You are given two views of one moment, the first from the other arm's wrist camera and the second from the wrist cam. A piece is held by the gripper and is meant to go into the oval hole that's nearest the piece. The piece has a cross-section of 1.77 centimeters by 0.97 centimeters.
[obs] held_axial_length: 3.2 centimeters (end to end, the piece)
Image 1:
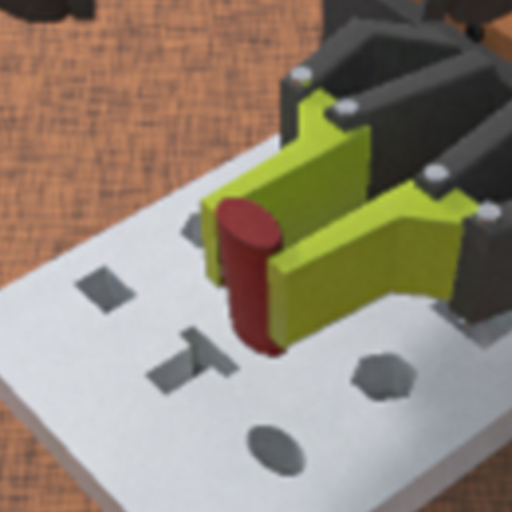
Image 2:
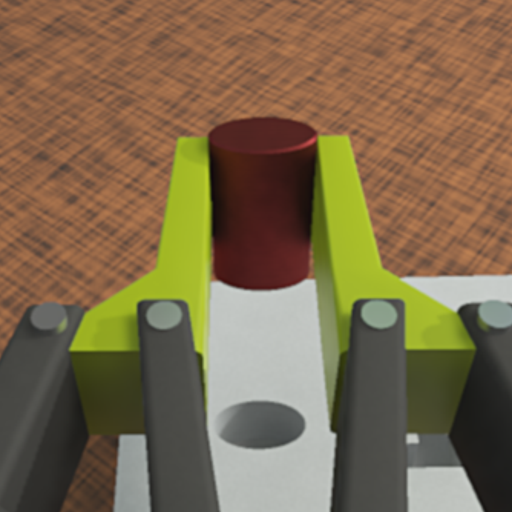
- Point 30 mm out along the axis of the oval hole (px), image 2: (261, 339)
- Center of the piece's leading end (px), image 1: (259, 333)
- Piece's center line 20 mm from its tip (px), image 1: (252, 266)
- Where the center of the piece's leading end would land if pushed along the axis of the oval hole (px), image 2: (258, 410)
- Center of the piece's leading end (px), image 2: (261, 273)
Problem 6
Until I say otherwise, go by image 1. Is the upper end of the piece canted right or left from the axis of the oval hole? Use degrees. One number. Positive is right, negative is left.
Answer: -1.9
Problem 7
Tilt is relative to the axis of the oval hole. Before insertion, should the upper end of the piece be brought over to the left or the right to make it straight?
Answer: right
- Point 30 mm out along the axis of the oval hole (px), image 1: (273, 371)
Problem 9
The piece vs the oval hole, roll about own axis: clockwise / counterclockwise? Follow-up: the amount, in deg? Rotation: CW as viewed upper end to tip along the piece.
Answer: 1.2 degrees clockwise
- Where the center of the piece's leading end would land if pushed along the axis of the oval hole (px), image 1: (265, 457)
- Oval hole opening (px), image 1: (276, 450)
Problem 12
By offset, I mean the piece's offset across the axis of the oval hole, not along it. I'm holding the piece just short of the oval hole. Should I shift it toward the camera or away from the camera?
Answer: I should shift it away from the camera.
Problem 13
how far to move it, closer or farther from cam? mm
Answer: farther, 2.2 mm
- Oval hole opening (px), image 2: (259, 424)
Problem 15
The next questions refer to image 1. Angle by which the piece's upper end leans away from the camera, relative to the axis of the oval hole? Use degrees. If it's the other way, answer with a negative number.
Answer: -1.8
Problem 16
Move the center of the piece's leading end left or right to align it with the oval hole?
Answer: Right
